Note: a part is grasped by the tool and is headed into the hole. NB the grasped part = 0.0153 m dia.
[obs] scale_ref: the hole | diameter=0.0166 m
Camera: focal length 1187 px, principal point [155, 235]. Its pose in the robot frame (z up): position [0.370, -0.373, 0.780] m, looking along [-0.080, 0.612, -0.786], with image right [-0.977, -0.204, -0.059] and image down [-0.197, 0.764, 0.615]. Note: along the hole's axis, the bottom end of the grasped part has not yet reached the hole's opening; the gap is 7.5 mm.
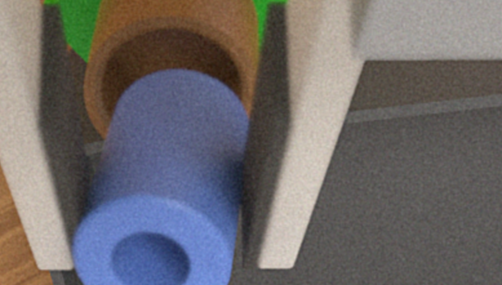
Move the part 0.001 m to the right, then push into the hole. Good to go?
Not yet. That move goes the wrong way. Tilt the part's tail end 4.6° to the right, pivoting on its tip. Move the part 0.001 m to the left. Then guide it straight in.
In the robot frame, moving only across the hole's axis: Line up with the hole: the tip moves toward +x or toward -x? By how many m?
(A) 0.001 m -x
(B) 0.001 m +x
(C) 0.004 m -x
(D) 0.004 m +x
B
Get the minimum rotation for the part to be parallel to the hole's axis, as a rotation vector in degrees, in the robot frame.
[0, -5, 0]
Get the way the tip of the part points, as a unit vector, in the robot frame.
[-0.08, -0.01, -1.00]
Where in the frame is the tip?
[181, 130]
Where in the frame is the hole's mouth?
[171, 95]
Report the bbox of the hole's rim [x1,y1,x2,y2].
[100, 31, 242, 154]
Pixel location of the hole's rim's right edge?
[242, 101]
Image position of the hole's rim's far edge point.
[166, 154]
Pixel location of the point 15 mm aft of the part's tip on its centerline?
[163, 209]
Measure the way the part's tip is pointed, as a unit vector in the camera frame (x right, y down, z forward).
[0.14, -0.60, 0.79]
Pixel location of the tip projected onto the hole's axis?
[167, 130]
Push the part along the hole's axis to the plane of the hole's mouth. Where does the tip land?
[184, 95]
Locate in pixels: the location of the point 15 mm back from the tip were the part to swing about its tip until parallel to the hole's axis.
[175, 211]
